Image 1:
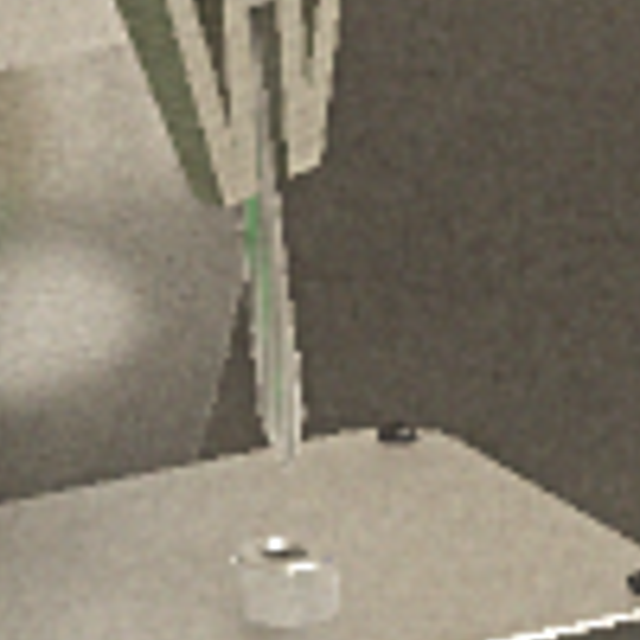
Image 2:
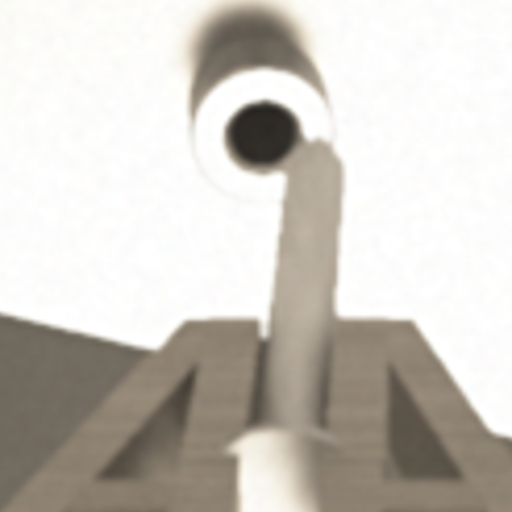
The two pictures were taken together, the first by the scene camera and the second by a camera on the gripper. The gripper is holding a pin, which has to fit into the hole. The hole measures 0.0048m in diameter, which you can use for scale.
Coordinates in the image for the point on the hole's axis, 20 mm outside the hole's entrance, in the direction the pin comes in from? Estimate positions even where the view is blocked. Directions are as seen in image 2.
(280, 250)
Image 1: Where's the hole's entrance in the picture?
(285, 550)
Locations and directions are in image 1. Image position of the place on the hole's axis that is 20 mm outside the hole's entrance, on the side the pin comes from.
(277, 362)
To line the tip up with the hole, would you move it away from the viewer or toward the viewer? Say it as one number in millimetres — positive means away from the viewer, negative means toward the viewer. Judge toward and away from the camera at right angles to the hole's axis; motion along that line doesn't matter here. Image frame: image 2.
2.0
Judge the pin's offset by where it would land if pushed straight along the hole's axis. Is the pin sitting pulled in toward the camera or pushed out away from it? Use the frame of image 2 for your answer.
Pulled in toward the camera, 2.0 mm.
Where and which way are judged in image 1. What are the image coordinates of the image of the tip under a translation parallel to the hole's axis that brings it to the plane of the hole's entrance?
(292, 535)
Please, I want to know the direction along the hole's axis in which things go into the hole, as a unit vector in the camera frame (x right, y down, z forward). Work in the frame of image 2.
[-0.10, -0.33, 0.94]
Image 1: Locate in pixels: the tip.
(289, 472)
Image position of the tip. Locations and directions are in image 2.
(319, 137)
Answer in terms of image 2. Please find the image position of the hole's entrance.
(263, 137)
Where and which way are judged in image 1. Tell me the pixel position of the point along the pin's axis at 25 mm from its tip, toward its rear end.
(261, 244)
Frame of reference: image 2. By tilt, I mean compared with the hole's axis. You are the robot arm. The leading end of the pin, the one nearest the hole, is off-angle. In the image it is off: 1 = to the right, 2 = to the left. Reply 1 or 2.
1
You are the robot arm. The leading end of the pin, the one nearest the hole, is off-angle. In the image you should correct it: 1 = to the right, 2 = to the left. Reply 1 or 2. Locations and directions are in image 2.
2
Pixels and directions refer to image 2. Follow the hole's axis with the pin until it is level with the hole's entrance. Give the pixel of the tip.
(312, 101)
